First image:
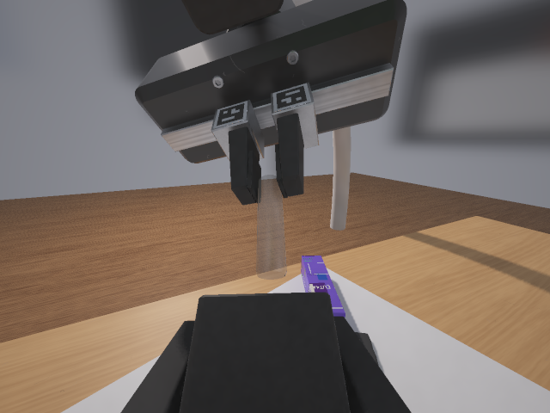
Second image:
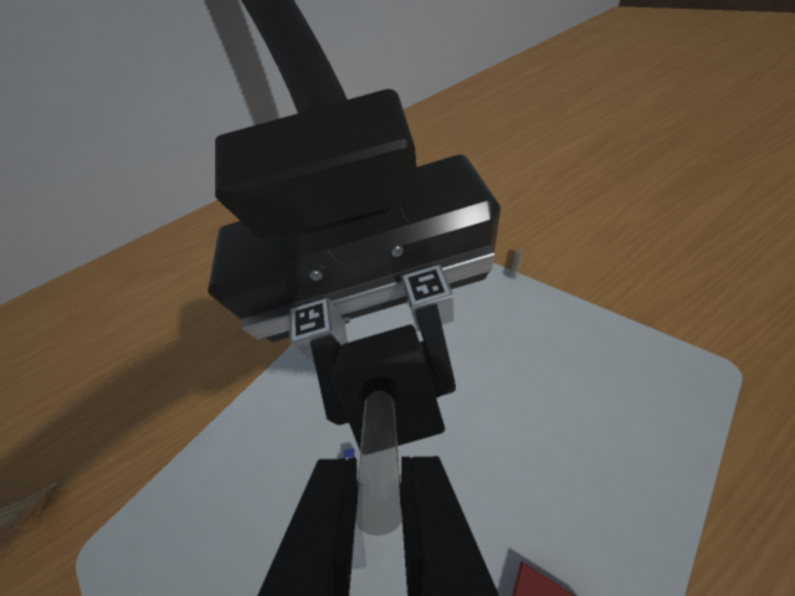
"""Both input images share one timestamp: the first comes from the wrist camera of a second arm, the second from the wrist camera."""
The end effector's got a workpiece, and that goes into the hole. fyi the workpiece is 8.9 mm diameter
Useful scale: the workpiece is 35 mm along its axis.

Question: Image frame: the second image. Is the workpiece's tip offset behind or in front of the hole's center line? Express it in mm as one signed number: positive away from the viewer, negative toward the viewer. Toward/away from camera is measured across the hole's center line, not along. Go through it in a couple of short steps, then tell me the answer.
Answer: The second image: tip at x=379, y=402, hole at x=379, y=395
The first image: tip at x=271, y=275, hole at x=274, y=302
Let g be the gap along the axis, d the offset away from the second image's camera, and s the offset to the right in the second image
s ≈ 0.1 mm
In the second image it looks 2.1 mm out along the axis: 0.54 g + 0.84 d = 2.1
In the first image it looks 6.9 mm out along the axis: 0.99 g - 0.16 d - 0.04 s = 6.9
Solving: g = 6.7 mm, d = -1.8 mm
Answer: -1.8
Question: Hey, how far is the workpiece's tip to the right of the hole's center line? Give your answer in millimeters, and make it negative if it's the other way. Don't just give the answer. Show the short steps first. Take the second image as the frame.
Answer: Tip at x=379, y=402, hole at x=379, y=395
Gap along the axis ≈ 6.7 mm
Pushed straight in, it lands at x=379, y=390
Its miss has a component of 0.2 px to the right
Scale that way ≈ 3.1 px/mm
Offset = 0.2 / 3.1 = 0.1 mm
Answer: 0.1
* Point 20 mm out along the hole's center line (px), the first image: x=272, y=236
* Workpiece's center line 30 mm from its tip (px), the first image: x=269, y=193
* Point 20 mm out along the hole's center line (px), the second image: x=379, y=439
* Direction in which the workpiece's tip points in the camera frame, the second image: [-0.06, -0.25, 0.97]
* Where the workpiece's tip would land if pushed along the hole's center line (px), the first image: x=272, y=301
